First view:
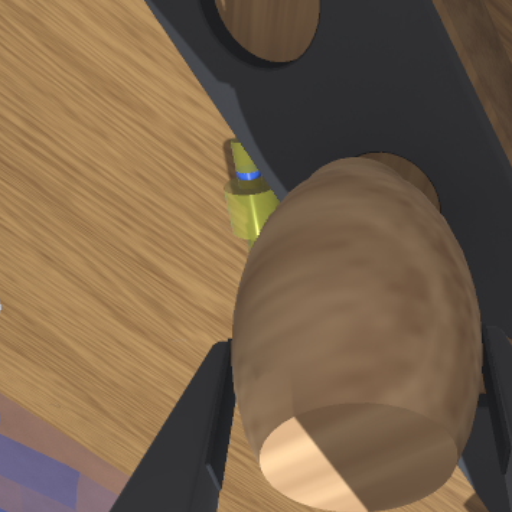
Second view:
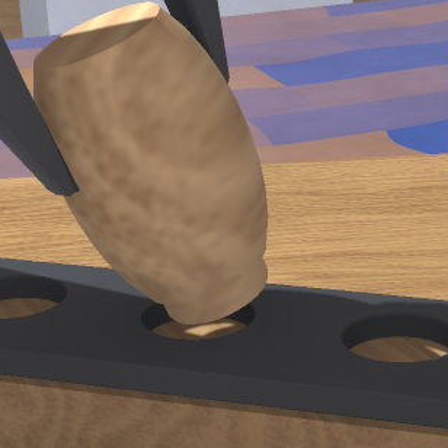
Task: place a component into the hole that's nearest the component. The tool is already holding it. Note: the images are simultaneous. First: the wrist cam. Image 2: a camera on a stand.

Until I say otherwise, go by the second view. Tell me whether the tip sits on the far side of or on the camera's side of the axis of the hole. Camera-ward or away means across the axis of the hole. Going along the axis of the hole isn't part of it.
far side
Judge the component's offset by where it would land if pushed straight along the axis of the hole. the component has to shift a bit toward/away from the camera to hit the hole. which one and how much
toward, 1.5 mm
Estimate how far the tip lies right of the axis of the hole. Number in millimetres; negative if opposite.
5.2
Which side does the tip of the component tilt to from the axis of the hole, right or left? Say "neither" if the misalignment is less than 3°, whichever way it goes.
right
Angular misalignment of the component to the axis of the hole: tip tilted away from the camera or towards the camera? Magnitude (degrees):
4° away
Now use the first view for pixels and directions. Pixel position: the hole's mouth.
(383, 210)
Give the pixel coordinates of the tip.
(356, 207)
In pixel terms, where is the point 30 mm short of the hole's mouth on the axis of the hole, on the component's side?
(338, 275)
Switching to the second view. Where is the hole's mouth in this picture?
(198, 315)
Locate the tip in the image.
(219, 294)
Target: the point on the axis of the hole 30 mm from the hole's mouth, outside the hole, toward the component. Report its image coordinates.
(191, 193)
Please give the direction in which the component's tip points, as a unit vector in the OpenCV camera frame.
[0.37, 0.80, 0.47]
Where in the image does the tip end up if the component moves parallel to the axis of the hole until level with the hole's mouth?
(220, 311)
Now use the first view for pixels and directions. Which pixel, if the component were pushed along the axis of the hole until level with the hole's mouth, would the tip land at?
(362, 199)
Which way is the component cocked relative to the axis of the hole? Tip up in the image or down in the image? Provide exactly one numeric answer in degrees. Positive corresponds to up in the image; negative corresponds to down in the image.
9
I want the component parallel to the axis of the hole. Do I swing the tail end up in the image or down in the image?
up
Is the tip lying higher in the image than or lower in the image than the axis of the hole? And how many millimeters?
1.9 mm higher
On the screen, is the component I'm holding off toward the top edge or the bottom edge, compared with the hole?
top
